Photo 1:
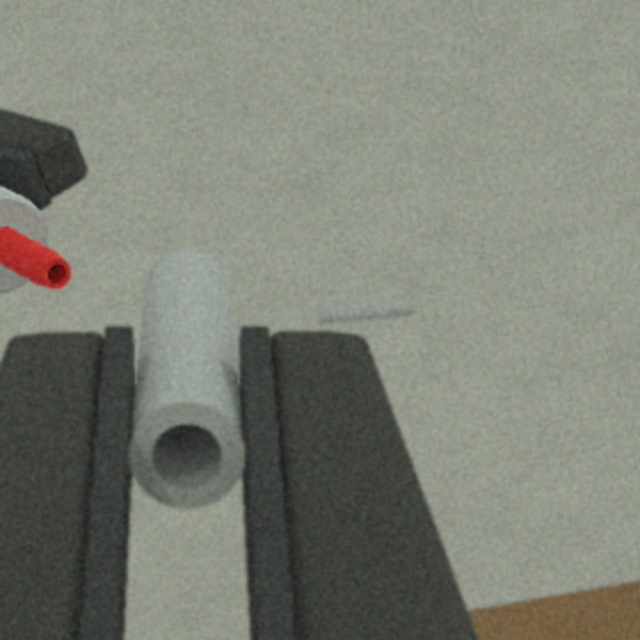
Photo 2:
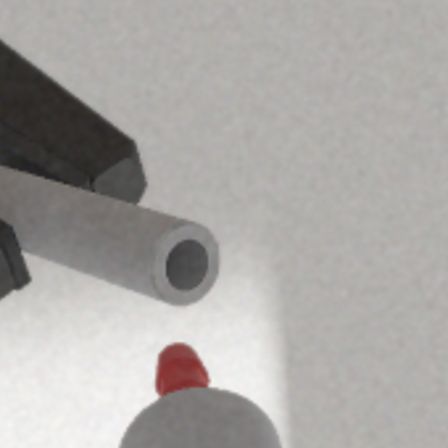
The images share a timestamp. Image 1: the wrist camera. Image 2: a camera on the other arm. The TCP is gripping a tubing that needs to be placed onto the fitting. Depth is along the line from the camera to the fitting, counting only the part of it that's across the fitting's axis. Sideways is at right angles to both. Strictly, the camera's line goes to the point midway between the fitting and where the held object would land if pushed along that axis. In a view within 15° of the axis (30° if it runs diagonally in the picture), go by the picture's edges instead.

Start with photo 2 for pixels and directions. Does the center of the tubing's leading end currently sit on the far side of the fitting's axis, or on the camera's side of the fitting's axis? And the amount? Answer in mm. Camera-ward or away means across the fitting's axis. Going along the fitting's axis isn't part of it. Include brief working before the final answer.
Photo 2: leading end at (187, 265), fitting at (177, 361)
Photo 1: leading end at (186, 289), fitting at (57, 274)
Let g be the gap along the axis, d the offset away from photo 2's camera, and s the offset to the right in photo 2
s ≈ 2.6 mm
In photo 2 it looks 8.2 mm out along the axis: 0.47 g - 0.88 d + 0.02 s = 8.2
In photo 1 it looks -4.4 mm across the axis (down is positive): -0.73 d - 0.69 s = -4.4
Solving: g = 24.0 mm, d = 3.6 mm
Final answer: far side, 3.6 mm
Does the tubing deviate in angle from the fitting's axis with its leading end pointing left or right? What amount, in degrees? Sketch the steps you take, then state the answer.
Leading end at (187, 265)
30 mm back along its center line: (27, 212)
If it were straight, that would be at (156, 144)
The difference has a component of 141.3 px left
At about 9.61 px/mm, that's 141.3 / 9.61 = 14.7 mm
Its tail end leans asin(14.7 / 30) = 29° that way, so its leading end points right
Final answer: right, 29°
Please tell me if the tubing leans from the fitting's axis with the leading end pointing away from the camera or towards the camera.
towards
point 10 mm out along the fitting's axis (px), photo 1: (99, 297)
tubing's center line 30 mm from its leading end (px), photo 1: (186, 408)
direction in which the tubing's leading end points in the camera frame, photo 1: [0.03, -0.35, 0.94]
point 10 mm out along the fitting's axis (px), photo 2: (165, 304)
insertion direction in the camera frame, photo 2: [0.12, 0.58, -0.80]
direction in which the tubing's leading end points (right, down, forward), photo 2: [0.56, 0.33, -0.76]
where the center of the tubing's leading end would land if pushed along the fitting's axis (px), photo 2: (219, 393)
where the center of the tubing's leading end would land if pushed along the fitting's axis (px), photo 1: (72, 234)
